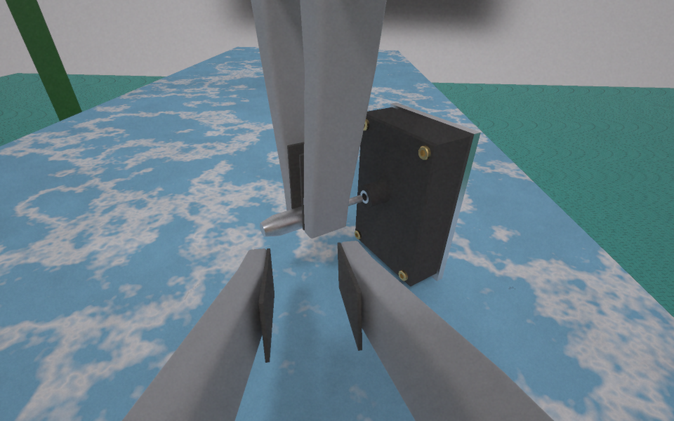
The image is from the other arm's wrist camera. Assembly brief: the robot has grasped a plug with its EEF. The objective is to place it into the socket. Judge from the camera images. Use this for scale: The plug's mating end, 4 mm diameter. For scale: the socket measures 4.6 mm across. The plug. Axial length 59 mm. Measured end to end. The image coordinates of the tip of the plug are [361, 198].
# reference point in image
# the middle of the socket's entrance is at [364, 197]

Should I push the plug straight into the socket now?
Yes. It's lined up and straight, so slide it straight in.
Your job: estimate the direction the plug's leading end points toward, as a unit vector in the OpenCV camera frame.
[0.85, -0.28, 0.45]
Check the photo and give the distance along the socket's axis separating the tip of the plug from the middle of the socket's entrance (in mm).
2
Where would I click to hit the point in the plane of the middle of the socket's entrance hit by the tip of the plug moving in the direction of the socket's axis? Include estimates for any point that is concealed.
[364, 197]
